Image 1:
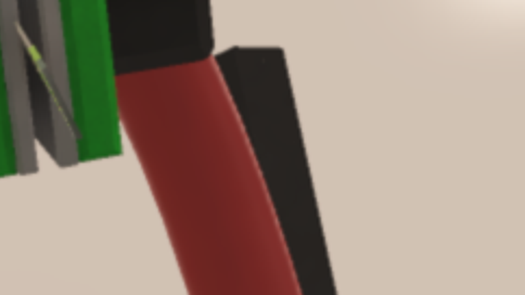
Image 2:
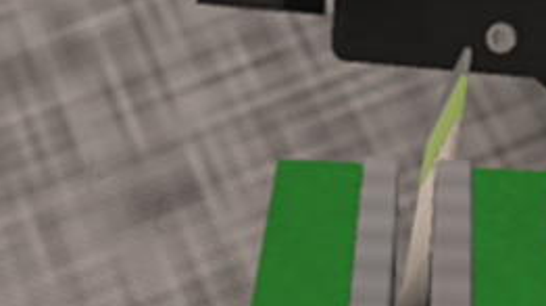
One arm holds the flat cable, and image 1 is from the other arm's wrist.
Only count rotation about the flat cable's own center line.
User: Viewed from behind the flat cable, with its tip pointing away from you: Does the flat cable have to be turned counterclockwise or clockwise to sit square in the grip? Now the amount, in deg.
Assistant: 19 degrees counterclockwise

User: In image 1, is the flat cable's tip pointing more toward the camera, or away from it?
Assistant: Toward
